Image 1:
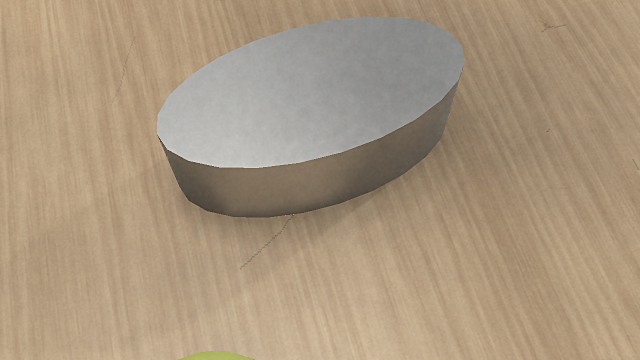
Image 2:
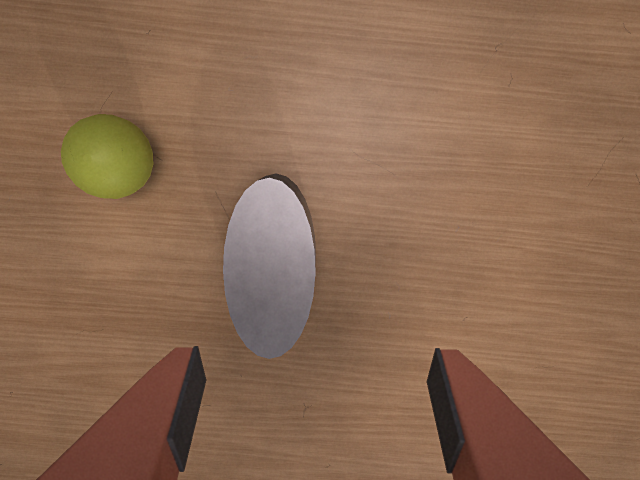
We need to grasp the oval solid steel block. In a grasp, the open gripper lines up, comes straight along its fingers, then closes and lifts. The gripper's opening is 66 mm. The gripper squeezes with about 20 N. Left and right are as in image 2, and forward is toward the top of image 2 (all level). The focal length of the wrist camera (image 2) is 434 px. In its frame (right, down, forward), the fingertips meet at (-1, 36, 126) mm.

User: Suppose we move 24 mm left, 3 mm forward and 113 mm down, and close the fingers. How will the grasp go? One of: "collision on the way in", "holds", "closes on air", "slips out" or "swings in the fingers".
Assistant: holds

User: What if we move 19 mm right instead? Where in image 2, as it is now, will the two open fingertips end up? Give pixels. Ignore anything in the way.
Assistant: (269, 362) and (497, 363)

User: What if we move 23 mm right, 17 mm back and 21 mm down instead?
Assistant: (288, 378) and (479, 379)

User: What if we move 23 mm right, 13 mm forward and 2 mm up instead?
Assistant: (281, 322) and (518, 324)
